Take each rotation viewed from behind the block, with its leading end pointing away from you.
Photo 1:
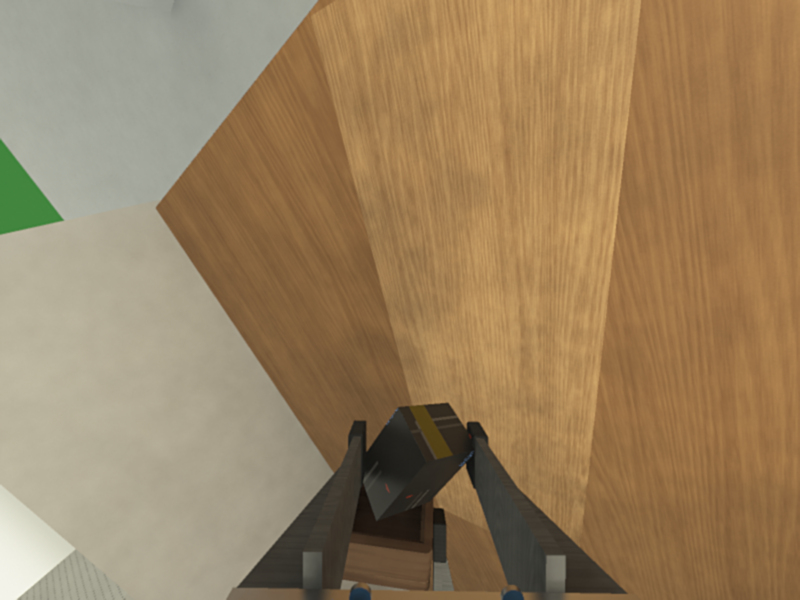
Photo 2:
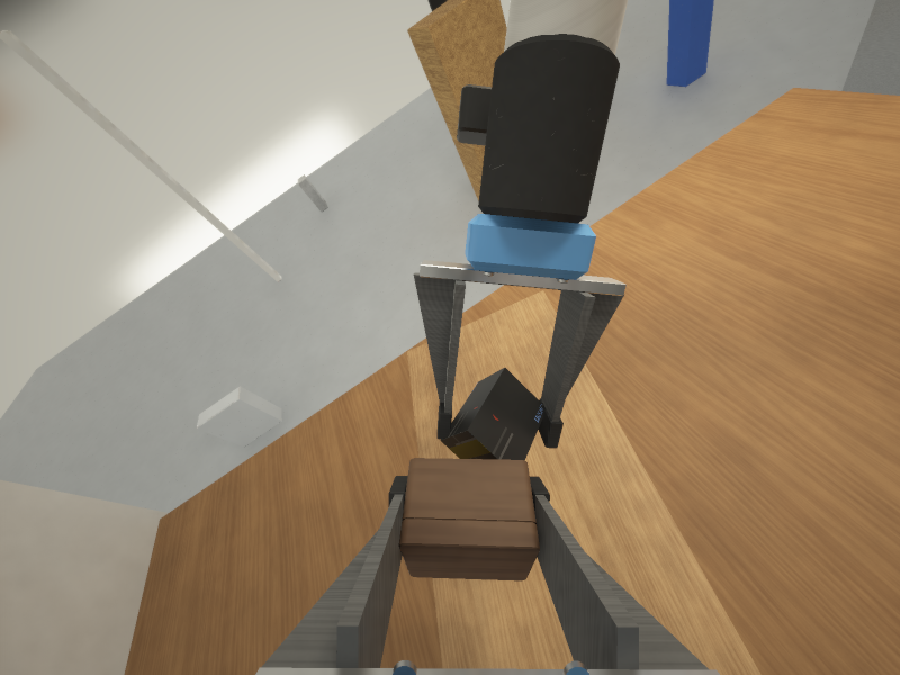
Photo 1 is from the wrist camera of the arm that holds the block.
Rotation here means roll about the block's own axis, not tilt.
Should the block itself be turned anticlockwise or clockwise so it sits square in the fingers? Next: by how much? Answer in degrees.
Clockwise, 30 degrees
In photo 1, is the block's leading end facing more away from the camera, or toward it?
Away
